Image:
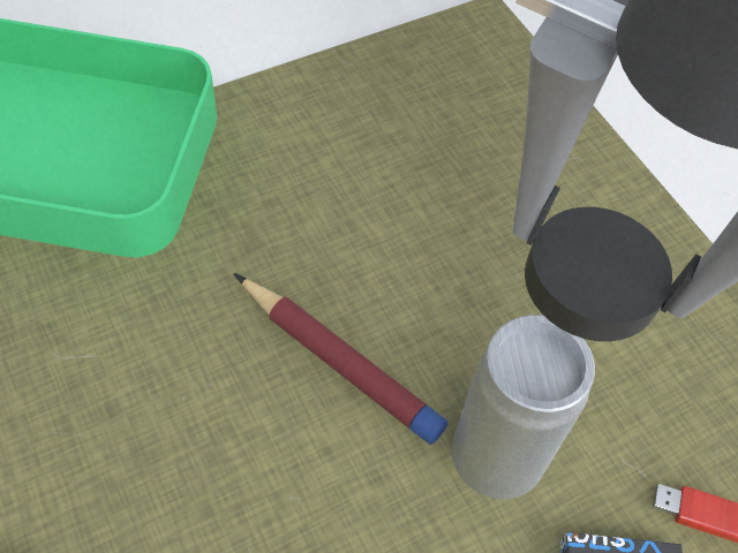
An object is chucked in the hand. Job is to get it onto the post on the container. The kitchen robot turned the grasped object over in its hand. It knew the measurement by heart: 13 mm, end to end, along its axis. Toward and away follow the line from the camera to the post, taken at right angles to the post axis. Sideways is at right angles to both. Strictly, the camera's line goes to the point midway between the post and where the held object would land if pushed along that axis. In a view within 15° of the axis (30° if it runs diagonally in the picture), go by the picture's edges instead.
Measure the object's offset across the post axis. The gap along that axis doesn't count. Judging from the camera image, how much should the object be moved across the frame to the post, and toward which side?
4.4 mm toward the left
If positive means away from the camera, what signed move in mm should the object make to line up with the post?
-3.4 mm
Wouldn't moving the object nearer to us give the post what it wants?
Yes
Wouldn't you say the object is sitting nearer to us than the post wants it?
No
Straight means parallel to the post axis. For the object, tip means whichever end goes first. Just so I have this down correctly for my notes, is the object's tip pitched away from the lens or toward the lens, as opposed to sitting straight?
Toward
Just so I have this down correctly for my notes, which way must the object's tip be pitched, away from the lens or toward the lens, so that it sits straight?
Away
